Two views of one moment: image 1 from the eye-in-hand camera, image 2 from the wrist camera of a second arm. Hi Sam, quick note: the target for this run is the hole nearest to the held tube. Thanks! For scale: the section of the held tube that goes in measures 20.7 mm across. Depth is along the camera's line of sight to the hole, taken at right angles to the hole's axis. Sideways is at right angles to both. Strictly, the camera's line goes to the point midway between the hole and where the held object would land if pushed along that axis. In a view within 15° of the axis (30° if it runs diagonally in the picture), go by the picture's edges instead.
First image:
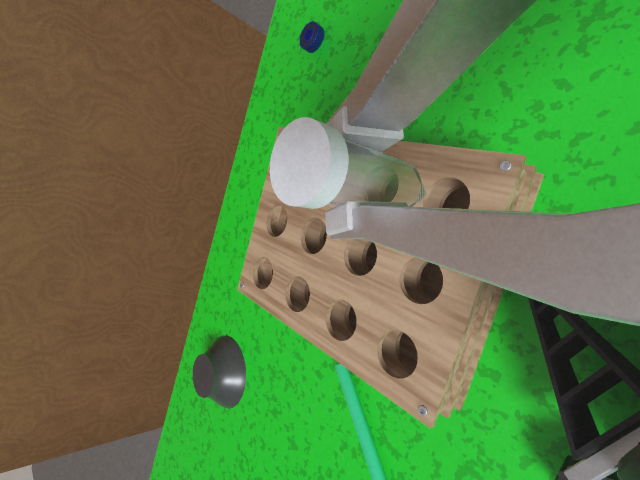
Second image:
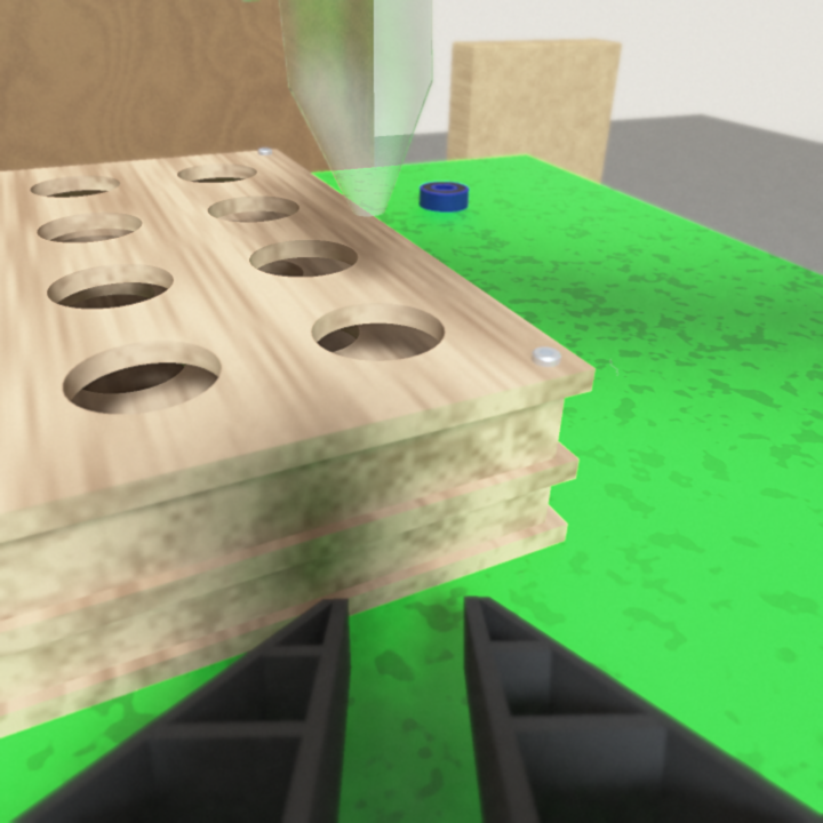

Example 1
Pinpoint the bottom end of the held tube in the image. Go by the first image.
(419, 193)
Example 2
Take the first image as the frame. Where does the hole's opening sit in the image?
(445, 201)
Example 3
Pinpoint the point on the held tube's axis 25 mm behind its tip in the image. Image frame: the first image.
(387, 185)
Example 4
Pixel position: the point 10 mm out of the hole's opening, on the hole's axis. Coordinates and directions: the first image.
(435, 197)
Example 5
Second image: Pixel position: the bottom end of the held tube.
(368, 210)
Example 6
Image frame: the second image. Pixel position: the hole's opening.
(378, 329)
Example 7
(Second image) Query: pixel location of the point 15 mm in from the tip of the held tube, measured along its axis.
(362, 110)
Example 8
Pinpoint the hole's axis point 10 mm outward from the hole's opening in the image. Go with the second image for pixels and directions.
(378, 273)
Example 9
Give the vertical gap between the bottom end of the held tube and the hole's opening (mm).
20
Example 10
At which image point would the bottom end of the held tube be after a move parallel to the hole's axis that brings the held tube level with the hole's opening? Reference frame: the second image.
(370, 324)
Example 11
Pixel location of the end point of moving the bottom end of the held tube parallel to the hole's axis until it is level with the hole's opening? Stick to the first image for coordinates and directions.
(440, 201)
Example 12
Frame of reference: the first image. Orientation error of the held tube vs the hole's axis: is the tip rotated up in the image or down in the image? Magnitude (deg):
3° up
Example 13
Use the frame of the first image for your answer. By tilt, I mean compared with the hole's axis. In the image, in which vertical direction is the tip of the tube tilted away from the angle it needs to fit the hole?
Up
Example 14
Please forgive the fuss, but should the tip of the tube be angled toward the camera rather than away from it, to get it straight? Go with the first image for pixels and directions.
Yes
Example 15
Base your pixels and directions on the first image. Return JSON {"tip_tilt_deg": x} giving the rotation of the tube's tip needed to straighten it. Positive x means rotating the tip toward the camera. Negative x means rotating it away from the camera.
{"tip_tilt_deg": 2}
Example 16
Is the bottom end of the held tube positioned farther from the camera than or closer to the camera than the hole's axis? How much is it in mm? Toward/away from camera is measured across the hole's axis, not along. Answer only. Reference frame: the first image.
2 mm farther
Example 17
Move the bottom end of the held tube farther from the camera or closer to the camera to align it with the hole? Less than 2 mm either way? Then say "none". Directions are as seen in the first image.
Closer
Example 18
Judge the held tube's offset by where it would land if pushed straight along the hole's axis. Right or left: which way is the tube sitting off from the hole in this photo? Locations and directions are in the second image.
left
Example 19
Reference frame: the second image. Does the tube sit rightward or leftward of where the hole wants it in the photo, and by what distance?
Leftward, 1 mm
